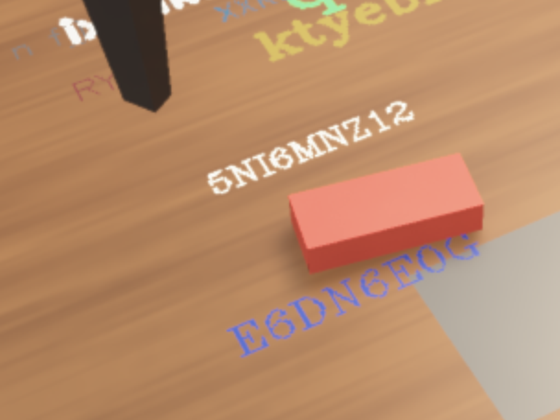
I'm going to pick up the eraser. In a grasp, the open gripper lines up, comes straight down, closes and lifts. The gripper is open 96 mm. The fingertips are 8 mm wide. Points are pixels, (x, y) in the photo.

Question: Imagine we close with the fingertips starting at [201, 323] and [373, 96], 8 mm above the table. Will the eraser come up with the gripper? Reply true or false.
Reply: false
